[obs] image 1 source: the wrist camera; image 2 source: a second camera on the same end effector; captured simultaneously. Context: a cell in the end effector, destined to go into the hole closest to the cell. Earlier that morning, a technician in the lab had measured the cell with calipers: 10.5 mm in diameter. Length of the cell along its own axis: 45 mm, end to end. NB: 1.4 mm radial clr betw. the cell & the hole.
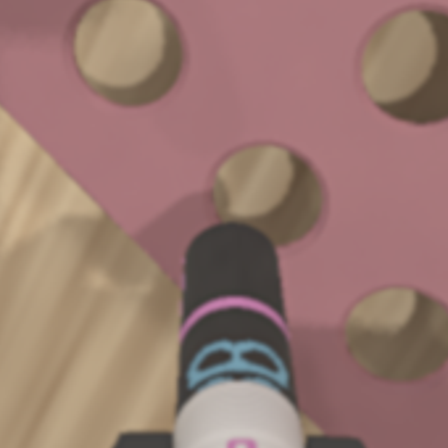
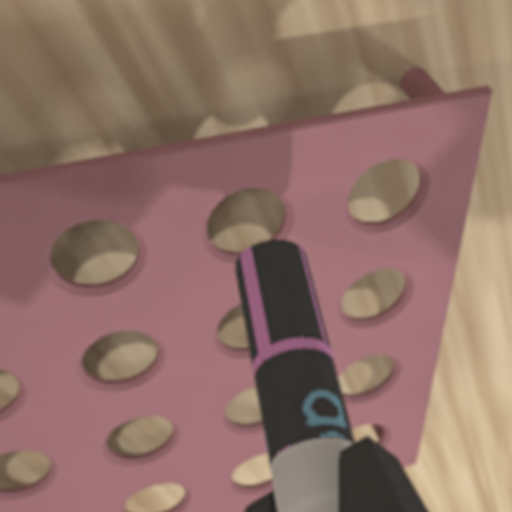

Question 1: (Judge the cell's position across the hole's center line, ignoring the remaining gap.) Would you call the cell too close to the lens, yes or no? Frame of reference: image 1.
No
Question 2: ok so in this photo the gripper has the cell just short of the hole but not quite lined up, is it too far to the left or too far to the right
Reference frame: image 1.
too far to the left
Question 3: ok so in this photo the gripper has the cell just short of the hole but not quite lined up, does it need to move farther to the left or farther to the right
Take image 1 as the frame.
farther to the right
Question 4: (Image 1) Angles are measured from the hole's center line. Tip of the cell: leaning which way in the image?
Left
